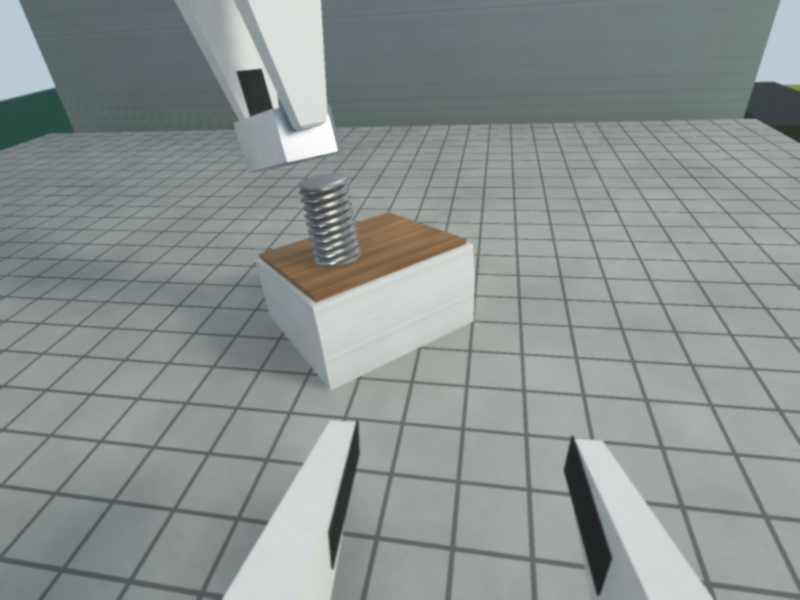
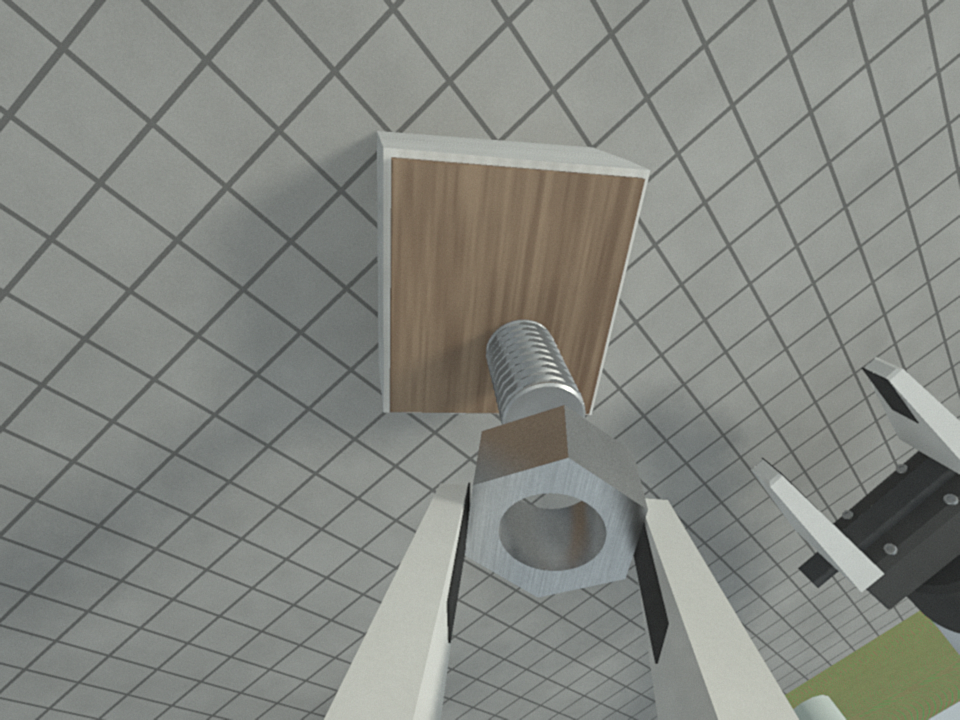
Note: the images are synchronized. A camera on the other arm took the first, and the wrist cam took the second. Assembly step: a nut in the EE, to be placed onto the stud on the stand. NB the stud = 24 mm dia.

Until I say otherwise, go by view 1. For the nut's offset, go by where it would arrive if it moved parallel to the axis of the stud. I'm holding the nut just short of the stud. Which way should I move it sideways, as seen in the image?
Right.
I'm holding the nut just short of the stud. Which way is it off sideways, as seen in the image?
Left.
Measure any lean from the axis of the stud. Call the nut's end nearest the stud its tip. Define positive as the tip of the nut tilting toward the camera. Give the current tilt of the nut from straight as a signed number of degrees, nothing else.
11
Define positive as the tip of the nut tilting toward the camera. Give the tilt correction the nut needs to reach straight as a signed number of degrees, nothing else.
-11
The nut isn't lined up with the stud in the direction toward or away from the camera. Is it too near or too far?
Too near
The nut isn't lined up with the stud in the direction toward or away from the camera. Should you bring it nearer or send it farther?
Farther
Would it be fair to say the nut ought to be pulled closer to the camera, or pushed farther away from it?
pushed
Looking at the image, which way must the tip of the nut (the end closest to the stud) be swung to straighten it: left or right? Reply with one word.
left
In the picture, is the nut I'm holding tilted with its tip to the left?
No
